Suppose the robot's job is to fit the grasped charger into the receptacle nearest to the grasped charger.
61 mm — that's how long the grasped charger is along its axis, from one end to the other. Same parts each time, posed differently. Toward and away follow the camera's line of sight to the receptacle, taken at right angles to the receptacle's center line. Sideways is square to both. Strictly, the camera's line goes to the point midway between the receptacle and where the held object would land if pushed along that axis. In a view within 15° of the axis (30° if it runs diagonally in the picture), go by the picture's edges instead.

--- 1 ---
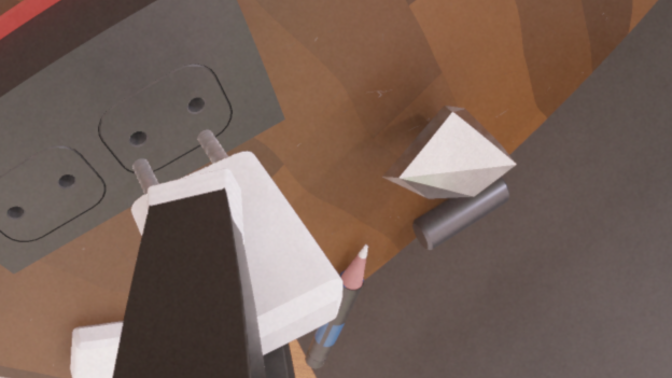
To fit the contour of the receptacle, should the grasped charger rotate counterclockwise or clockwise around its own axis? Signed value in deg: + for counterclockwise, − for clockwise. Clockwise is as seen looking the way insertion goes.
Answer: 11
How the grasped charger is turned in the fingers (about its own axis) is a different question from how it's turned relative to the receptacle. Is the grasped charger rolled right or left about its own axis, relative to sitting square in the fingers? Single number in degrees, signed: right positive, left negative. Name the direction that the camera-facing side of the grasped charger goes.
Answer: 11
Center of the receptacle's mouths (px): (167, 122)
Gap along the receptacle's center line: 11 mm

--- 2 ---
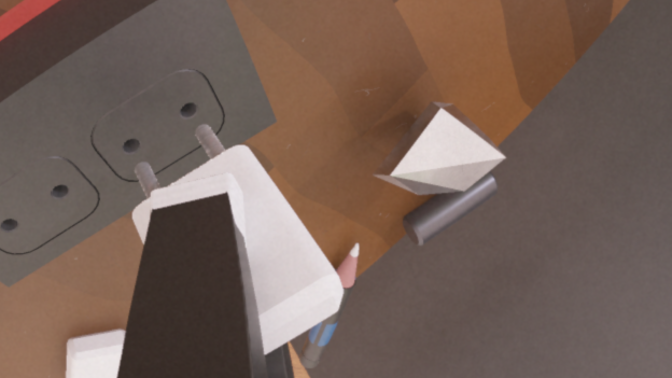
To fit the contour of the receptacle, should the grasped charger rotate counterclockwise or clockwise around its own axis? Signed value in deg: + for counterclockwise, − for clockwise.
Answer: 0
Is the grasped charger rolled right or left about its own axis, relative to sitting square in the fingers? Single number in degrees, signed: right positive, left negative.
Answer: 0
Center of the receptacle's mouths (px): (160, 128)
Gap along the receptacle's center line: 9 mm

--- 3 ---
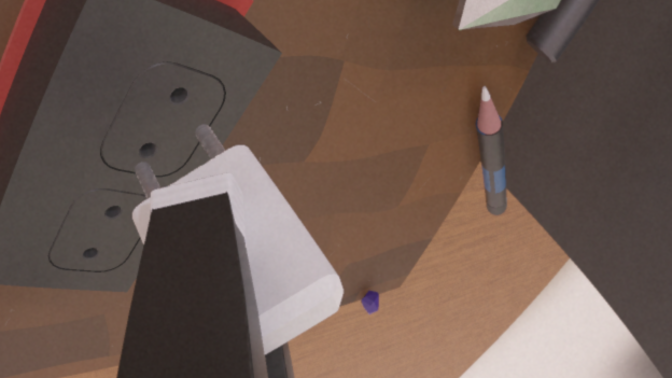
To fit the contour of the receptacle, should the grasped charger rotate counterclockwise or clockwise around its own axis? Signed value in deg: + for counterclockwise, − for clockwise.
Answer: 35
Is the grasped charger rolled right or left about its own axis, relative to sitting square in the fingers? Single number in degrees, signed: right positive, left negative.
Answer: 0
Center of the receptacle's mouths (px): (163, 124)
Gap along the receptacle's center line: 8 mm

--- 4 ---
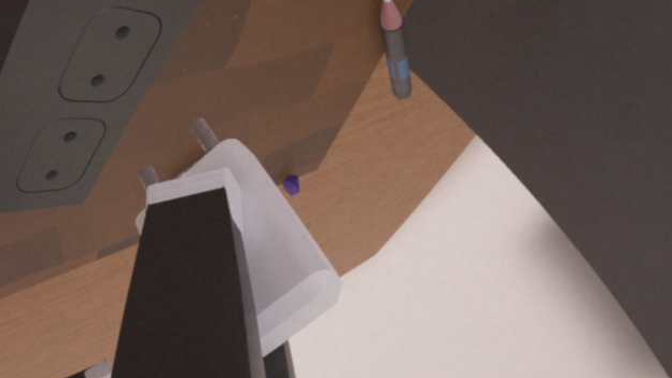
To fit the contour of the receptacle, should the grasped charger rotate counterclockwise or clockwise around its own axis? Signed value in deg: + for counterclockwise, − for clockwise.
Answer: 23
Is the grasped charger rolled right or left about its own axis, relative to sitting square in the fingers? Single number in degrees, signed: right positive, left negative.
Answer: -14
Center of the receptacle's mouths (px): (110, 57)
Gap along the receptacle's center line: 42 mm

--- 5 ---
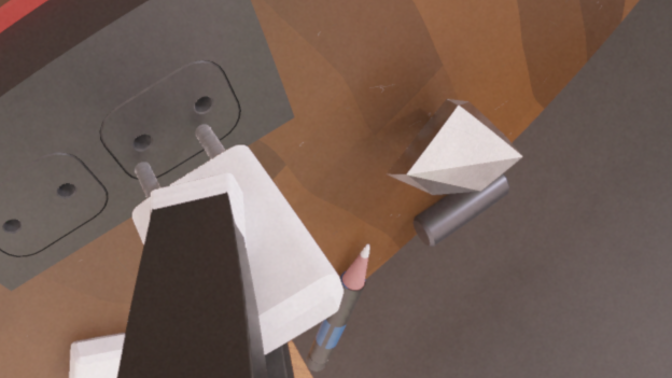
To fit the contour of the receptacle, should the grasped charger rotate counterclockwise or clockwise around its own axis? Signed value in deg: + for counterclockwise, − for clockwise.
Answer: 0
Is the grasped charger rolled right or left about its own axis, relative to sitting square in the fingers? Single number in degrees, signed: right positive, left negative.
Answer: 0
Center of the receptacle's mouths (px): (173, 123)
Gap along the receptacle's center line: 2 mm
